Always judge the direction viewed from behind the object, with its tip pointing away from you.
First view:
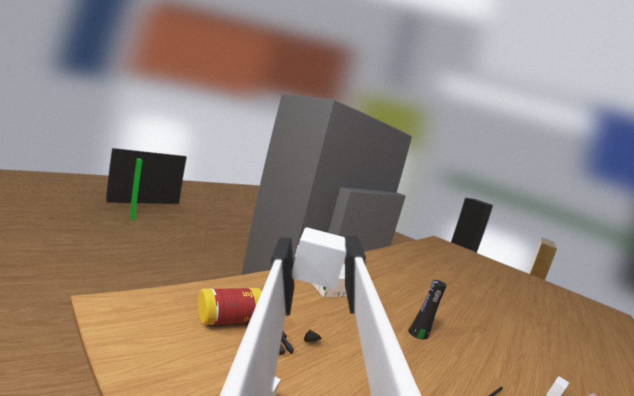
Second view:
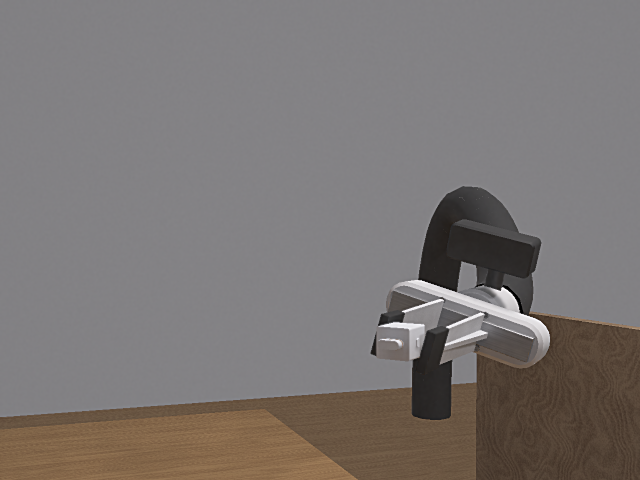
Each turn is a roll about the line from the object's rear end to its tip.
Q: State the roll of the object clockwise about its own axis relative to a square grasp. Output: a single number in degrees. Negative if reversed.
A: 16
